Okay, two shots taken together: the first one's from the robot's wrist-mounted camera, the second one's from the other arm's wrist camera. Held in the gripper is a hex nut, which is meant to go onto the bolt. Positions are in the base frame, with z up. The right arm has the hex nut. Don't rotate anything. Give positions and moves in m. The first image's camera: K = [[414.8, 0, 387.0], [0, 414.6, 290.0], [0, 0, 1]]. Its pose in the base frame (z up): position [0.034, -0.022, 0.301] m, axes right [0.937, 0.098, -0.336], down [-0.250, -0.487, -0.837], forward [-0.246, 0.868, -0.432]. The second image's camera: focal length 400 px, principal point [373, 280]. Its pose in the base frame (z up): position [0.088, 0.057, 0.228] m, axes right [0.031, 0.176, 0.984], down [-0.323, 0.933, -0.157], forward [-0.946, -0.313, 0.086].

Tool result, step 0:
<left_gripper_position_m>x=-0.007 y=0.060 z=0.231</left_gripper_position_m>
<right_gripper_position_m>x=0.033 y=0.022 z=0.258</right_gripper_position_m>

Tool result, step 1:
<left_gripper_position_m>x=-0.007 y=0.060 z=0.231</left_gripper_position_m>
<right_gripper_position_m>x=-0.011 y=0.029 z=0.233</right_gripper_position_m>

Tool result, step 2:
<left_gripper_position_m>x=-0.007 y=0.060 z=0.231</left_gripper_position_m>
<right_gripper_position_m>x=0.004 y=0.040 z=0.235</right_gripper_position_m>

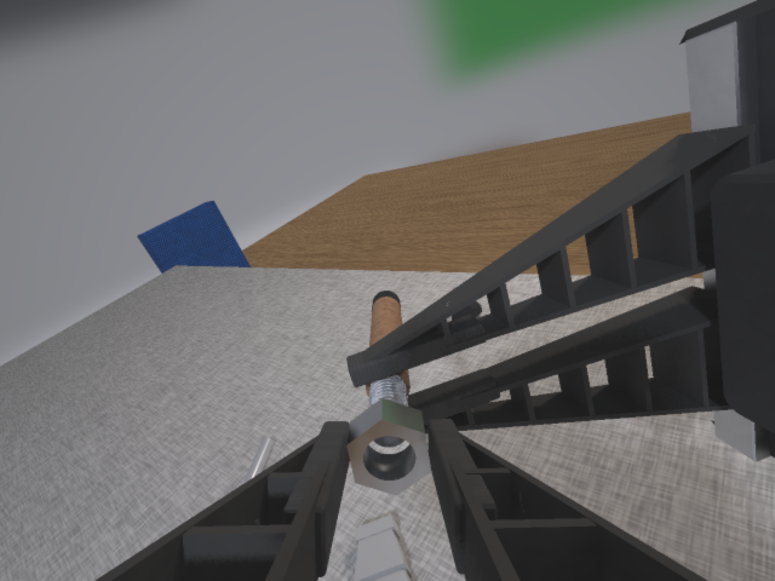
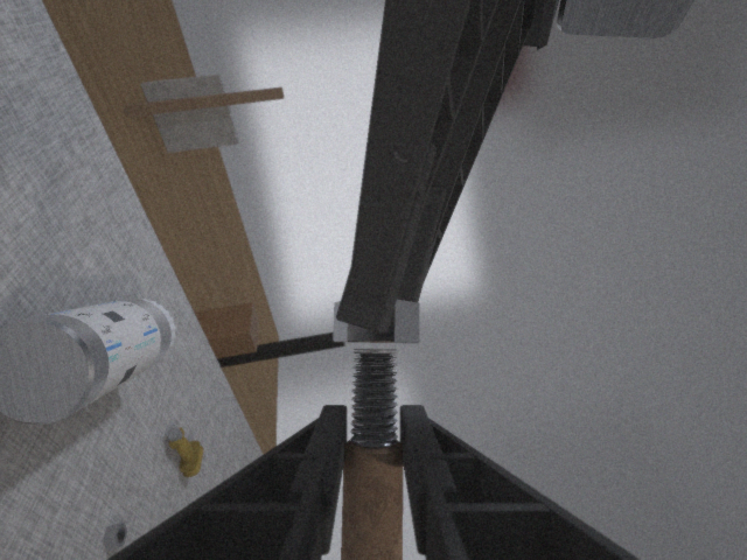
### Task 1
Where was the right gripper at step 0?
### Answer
x=0.033 y=0.022 z=0.258
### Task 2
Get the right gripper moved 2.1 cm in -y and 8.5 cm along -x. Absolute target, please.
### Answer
x=-0.081 y=0.019 z=0.235
